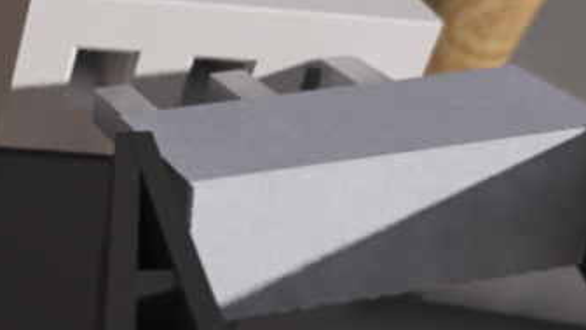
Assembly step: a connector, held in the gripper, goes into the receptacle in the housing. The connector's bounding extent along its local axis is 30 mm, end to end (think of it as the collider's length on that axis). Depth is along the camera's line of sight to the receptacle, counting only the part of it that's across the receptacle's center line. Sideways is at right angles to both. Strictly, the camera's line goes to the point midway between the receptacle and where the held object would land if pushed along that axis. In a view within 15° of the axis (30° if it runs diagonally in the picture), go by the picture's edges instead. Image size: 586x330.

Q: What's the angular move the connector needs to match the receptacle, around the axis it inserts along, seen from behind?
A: 8 degrees clockwise
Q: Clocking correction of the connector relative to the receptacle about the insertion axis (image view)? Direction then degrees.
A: CW 8 deg
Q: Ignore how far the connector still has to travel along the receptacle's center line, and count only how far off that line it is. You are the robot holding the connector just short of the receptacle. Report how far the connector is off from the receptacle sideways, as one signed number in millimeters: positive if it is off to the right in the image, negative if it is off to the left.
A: +1 mm
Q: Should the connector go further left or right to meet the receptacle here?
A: left
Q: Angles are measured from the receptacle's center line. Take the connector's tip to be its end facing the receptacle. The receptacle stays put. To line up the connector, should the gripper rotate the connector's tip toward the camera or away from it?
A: Rotate the tip 2° toward the camera.
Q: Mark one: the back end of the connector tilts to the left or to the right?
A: right
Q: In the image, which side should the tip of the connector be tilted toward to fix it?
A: Right
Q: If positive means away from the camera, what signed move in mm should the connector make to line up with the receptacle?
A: +1 mm
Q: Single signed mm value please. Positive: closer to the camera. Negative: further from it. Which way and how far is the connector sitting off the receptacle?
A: 1
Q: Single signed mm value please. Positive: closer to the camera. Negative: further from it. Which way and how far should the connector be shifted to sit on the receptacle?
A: -1
